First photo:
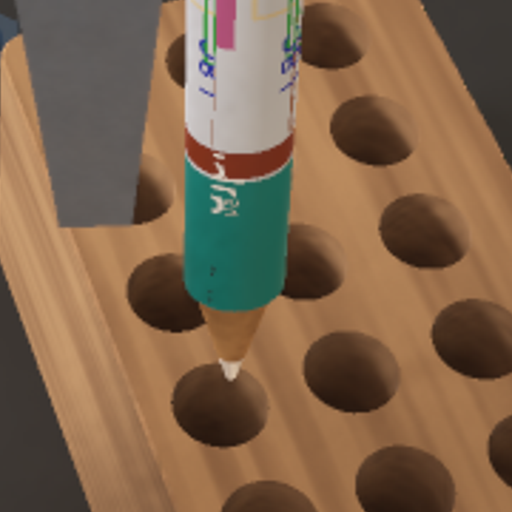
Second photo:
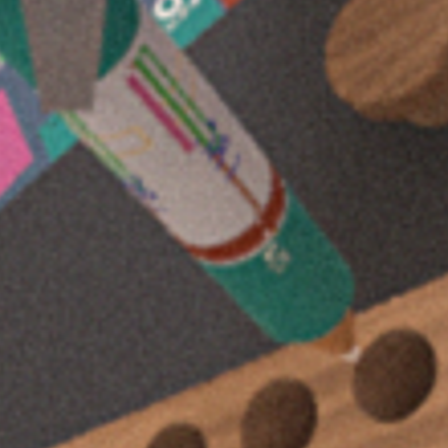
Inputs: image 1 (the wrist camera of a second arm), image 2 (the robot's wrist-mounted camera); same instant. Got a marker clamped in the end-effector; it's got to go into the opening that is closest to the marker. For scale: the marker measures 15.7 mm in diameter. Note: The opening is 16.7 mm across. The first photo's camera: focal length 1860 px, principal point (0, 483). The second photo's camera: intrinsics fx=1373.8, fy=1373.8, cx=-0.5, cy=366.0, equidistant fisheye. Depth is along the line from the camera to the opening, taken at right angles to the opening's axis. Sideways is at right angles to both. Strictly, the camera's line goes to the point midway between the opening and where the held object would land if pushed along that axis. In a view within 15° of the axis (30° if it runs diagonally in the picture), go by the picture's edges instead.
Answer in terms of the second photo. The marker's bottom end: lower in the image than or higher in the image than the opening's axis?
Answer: lower
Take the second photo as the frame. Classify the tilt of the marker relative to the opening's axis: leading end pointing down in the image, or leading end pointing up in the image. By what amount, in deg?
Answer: down, 10°
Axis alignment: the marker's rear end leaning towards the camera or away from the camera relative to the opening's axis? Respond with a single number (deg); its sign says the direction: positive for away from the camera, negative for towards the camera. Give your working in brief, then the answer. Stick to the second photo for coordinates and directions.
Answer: Leading end at (354, 356)
50 mm back along its center line: (224, 202)
If it were straight, that would be at (152, 238)
The difference has a component of 36.9 px towards the camera
At about 5.11 px/mm, that's 36.9 / 5.11 = 7.2 mm
Its rear end leans asin(7.2 / 50) = 8° that way, so its leading end points away from the camera
=> -8
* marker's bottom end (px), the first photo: (230, 376)
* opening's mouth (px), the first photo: (220, 404)
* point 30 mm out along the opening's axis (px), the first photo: (243, 305)
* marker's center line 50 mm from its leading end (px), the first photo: (239, 133)
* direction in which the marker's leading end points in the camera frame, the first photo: [0.07, 0.66, 0.75]
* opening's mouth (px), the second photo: (394, 375)
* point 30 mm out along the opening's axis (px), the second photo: (291, 313)
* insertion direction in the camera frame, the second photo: [0.72, 0.31, 0.62]
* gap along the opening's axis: 10.8 mm
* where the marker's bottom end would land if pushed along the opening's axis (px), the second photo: (388, 377)
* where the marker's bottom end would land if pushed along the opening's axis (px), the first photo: (222, 409)
